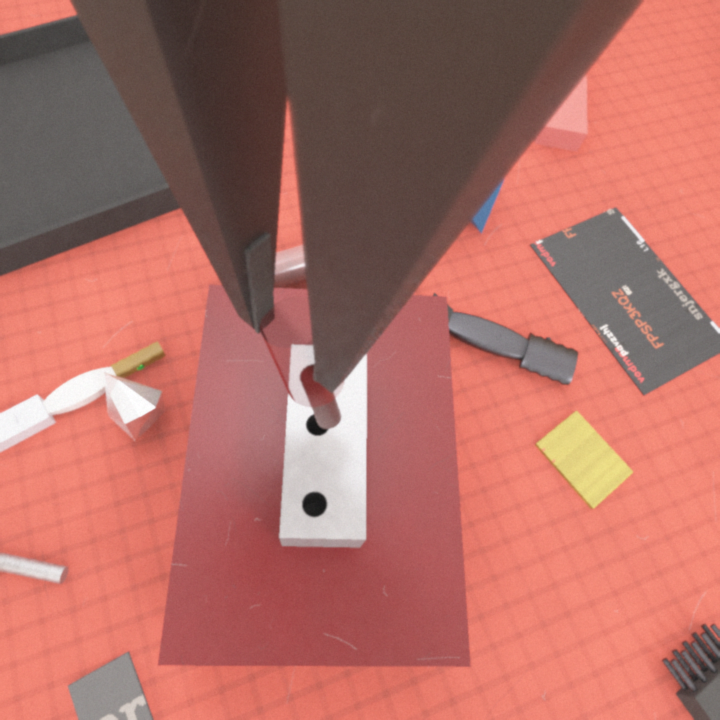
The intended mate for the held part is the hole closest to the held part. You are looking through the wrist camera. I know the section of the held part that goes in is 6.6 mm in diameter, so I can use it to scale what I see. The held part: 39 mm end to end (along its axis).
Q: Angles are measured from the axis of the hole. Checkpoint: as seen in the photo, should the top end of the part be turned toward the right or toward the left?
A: right
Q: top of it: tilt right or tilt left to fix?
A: right
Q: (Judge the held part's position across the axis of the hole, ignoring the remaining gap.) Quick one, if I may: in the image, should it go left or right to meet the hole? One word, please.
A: left
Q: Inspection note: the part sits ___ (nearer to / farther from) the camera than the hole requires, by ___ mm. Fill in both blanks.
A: Nearer to, 2.2 mm
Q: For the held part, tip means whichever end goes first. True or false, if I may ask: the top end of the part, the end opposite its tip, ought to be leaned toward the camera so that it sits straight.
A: True
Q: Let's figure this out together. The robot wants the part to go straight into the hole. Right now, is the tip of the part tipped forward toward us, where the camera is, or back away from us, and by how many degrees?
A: Forward toward us, 12 degrees.
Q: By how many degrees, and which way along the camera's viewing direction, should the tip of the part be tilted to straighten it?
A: 12° away from the camera
